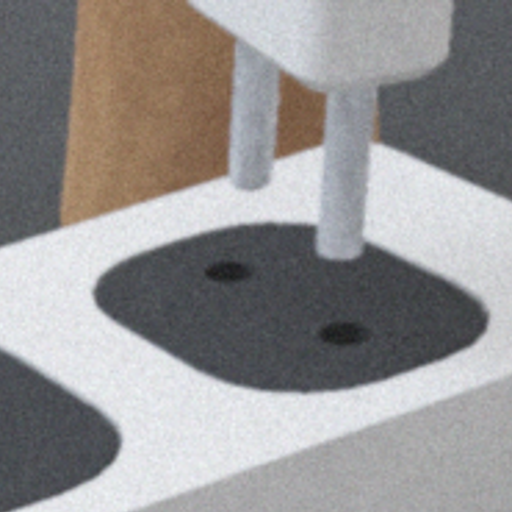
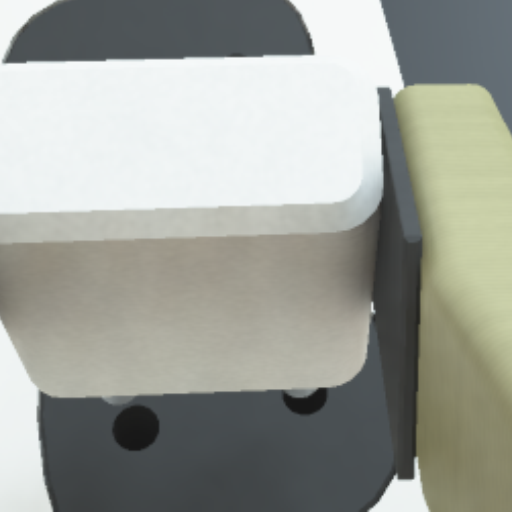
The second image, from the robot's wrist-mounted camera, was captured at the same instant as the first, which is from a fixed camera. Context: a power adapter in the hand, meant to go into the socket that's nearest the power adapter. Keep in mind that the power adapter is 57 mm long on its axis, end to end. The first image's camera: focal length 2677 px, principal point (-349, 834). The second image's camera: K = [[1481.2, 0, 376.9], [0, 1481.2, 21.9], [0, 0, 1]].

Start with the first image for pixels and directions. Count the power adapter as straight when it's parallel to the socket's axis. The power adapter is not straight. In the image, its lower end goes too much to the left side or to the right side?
left
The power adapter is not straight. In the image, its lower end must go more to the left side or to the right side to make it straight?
right
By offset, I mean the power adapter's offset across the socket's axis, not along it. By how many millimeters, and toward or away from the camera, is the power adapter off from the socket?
0.7 mm toward the camera.
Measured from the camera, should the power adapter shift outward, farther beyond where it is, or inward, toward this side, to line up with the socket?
Outward
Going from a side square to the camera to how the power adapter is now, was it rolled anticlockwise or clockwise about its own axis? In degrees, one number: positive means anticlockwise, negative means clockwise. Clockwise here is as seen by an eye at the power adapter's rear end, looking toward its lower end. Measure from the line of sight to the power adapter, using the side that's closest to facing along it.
28
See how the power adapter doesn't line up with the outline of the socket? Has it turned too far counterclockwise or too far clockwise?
clockwise
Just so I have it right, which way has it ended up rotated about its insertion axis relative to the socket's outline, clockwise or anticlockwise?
Clockwise
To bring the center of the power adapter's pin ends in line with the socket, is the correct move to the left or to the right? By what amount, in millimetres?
left, 0.5 mm
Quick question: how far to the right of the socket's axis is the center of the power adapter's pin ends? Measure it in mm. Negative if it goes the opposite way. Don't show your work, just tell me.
0.5
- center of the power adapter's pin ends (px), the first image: (293, 218)
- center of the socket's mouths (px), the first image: (285, 302)
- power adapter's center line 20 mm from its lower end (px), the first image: (307, 19)
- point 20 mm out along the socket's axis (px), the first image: (290, 111)
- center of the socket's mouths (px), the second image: (221, 410)
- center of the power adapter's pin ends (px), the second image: (210, 382)
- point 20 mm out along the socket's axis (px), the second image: (214, 343)
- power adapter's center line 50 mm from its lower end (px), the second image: (173, 177)
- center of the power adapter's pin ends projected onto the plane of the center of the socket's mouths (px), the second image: (213, 411)
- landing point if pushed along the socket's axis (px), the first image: (291, 305)
